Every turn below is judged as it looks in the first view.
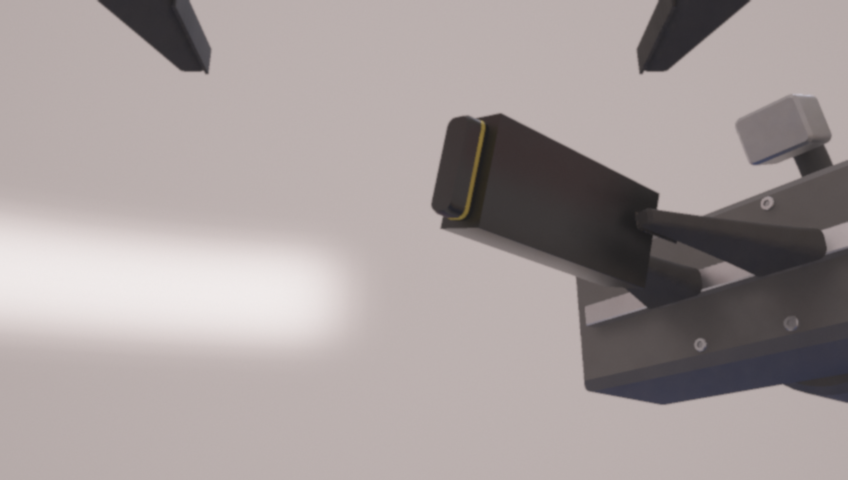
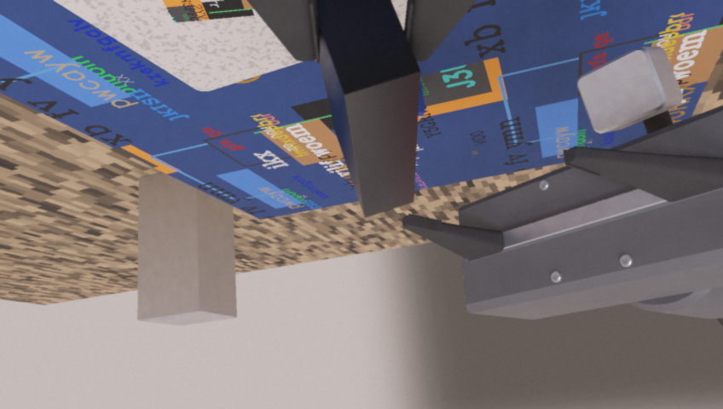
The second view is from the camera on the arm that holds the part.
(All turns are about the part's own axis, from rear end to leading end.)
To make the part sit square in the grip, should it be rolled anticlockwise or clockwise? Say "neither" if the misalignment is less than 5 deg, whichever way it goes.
anticlockwise
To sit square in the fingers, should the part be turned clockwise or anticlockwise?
anticlockwise
